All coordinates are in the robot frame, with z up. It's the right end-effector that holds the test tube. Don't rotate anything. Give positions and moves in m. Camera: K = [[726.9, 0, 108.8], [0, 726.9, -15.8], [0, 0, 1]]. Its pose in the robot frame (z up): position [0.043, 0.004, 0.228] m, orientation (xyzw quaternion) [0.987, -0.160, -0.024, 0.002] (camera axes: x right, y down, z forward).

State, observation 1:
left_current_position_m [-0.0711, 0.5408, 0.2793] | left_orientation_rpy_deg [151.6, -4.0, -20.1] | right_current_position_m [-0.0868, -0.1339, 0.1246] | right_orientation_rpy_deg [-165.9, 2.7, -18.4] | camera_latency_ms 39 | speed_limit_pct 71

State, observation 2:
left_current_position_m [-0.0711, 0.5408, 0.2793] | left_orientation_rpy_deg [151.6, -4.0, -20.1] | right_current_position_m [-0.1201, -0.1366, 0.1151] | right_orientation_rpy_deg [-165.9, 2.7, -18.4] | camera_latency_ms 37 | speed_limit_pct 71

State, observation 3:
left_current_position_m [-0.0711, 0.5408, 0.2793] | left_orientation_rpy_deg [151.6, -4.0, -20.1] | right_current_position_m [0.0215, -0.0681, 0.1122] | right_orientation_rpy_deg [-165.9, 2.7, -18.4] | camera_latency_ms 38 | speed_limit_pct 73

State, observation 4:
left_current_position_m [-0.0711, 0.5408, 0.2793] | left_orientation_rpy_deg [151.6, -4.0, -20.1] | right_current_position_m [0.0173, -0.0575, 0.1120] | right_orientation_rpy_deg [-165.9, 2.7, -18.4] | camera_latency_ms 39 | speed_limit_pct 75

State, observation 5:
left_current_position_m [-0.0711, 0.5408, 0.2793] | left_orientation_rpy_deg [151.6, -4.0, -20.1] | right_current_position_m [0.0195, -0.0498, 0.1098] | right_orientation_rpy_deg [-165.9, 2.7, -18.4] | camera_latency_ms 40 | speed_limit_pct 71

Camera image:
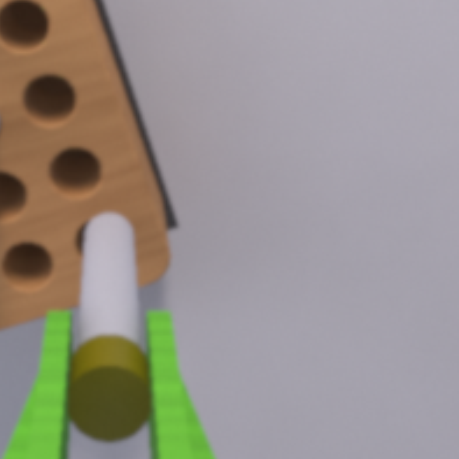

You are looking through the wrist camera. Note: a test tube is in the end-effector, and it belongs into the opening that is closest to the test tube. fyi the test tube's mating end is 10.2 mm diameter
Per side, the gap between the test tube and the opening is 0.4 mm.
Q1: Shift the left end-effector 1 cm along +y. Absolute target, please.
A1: [-0.0711, 0.5508, 0.2793]
